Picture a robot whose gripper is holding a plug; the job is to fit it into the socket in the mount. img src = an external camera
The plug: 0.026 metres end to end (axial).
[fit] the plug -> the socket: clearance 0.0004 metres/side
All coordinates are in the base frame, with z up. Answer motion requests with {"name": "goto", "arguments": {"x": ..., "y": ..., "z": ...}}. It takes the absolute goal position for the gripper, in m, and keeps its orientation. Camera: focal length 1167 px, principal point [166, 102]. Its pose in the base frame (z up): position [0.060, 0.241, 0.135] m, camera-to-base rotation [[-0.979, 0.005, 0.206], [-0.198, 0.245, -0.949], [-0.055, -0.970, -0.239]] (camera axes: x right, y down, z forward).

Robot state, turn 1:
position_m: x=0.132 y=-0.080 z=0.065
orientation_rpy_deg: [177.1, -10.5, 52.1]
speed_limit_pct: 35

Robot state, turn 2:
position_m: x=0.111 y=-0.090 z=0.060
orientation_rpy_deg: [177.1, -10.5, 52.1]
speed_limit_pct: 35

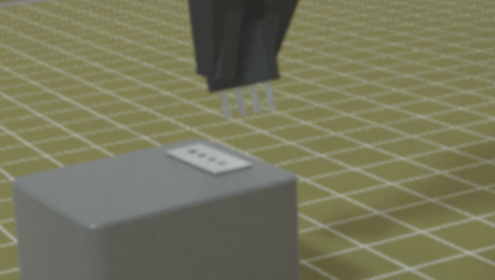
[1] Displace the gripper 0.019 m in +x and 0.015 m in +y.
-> {"name": "goto", "arguments": {"x": 0.130, "y": -0.075, "z": 0.060}}

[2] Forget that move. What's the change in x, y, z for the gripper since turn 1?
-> x=-0.021 y=-0.010 z=-0.005
